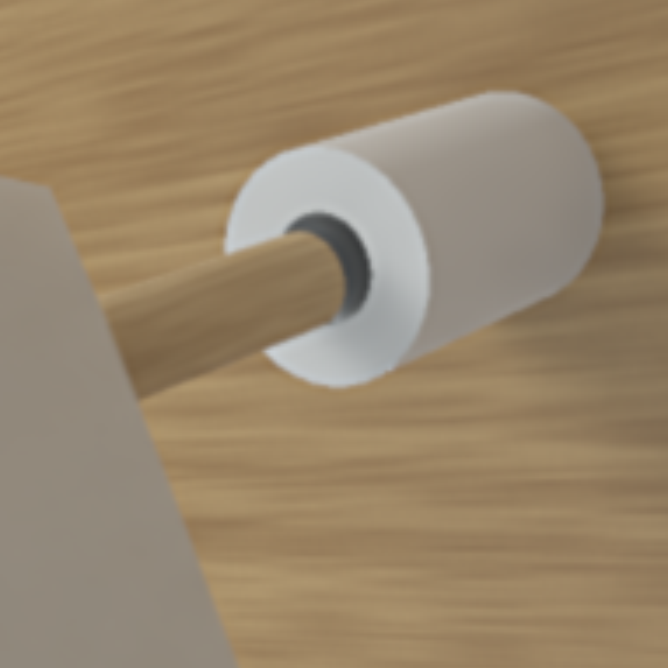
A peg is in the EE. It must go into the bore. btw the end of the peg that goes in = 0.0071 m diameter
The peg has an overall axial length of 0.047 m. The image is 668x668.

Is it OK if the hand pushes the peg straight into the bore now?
Yes. It's lined up and straight, so slide it straight in.
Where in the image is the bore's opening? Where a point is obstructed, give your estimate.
(322, 268)
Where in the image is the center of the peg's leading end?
(302, 281)
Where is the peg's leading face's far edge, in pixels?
(265, 295)
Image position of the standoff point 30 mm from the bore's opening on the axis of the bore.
(46, 373)
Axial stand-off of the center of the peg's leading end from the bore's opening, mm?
2.7 mm
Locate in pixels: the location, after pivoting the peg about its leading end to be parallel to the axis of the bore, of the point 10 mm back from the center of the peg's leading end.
(218, 313)
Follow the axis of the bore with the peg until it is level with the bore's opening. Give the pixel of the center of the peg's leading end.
(323, 273)
